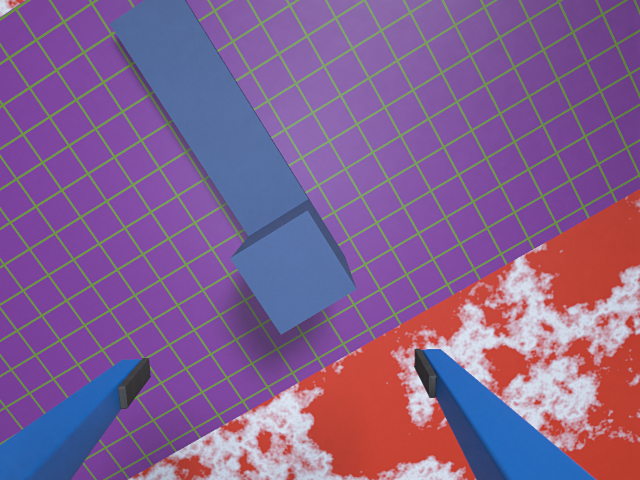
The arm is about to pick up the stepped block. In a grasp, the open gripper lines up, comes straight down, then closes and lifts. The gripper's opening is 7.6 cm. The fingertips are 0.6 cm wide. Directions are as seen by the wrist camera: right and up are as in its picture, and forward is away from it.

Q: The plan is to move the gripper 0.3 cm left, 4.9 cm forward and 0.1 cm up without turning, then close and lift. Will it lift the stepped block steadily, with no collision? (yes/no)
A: no

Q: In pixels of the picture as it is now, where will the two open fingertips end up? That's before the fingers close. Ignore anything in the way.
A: [189, 328] and [381, 322]

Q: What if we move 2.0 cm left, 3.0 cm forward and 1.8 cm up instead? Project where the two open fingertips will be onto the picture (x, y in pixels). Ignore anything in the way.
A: [126, 291] and [341, 284]
